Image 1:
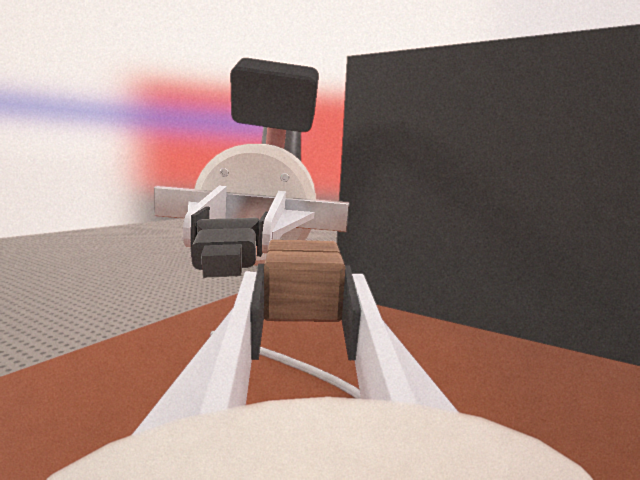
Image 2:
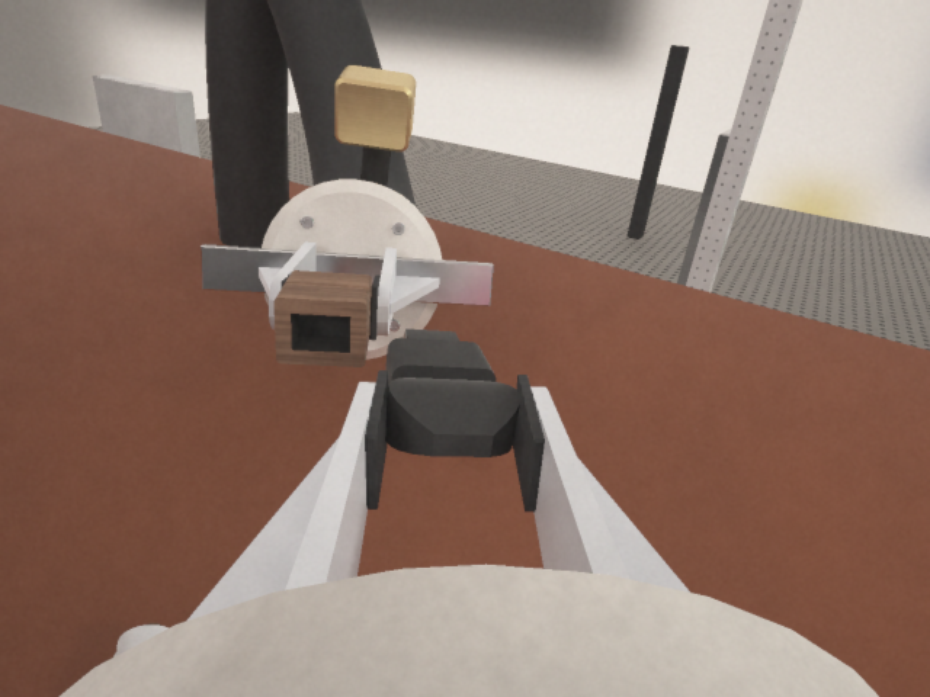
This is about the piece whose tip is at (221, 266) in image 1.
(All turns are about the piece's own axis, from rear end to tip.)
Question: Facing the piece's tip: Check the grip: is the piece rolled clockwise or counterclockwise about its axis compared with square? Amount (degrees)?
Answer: counterclockwise, 4.5 degrees

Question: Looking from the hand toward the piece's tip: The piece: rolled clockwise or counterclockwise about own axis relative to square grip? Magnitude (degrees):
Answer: clockwise, 4.5 degrees
